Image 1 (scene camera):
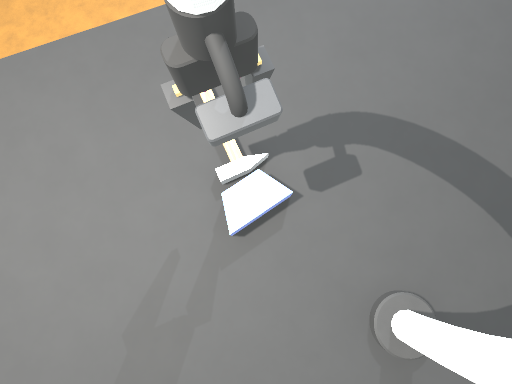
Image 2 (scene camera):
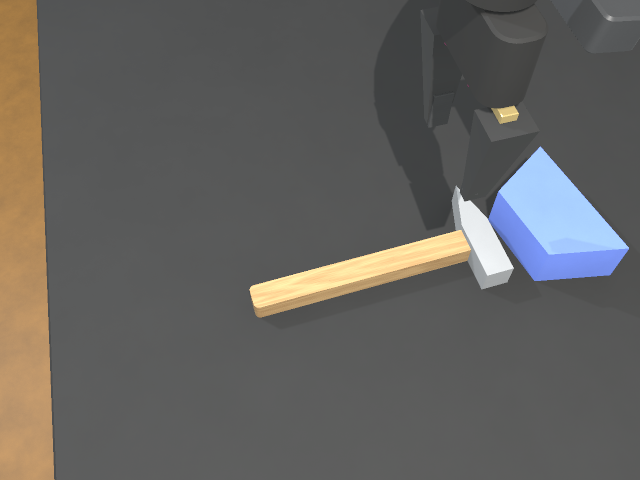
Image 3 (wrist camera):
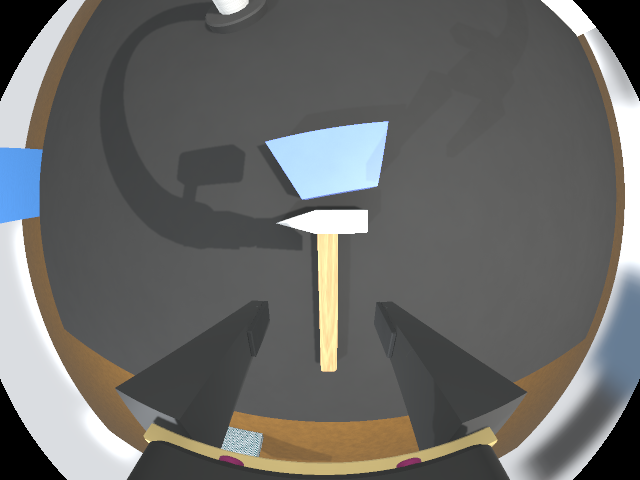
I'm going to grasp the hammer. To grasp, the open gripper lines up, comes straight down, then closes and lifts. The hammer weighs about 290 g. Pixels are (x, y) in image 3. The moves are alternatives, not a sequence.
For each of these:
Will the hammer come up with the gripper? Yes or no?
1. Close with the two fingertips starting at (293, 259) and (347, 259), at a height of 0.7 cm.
Yes
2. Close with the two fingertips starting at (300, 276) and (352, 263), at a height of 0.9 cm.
Yes
